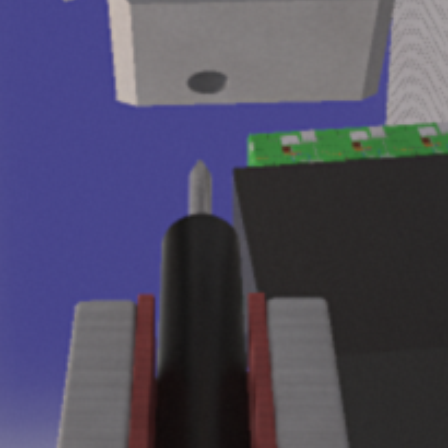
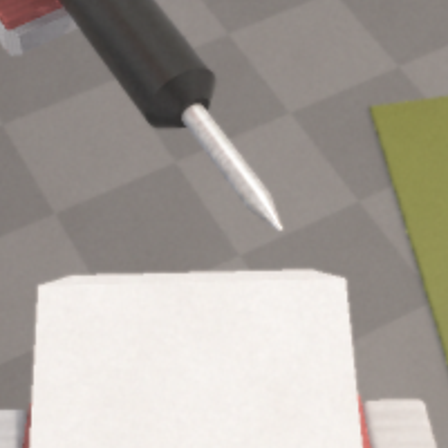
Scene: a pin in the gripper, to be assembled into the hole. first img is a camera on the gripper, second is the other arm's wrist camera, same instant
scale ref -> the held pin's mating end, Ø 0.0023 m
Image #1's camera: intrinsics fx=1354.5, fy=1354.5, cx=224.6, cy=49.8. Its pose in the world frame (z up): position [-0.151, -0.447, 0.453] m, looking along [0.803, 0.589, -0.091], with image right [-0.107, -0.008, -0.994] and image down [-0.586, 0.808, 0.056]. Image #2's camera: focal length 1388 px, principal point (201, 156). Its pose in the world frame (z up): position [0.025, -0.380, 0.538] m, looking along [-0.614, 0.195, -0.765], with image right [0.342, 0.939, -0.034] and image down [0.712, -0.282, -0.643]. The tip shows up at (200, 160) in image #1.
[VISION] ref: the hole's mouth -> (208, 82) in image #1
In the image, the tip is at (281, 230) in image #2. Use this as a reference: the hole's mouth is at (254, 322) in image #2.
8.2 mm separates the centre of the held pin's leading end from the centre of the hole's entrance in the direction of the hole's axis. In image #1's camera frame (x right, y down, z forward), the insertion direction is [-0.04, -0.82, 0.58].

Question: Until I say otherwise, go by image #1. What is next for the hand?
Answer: Tilt the pin's rear end 30° away from the camera, pivoting on its tip. Shift the pin 1 mm right and 3 mm towards the camera. Then guide it straight in.
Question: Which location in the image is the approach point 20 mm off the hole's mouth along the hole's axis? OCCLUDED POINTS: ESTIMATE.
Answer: (214, 248)
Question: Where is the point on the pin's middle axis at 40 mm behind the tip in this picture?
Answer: (202, 407)
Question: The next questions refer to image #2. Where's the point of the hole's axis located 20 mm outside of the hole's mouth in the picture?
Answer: (244, 130)
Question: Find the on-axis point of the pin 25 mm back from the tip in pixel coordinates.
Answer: (136, 39)
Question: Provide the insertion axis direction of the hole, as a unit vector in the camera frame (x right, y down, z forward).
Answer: [0.02, 0.80, -0.60]
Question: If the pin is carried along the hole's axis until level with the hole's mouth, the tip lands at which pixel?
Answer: (287, 314)
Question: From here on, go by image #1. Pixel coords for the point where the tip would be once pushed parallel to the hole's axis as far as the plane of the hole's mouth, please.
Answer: (197, 96)
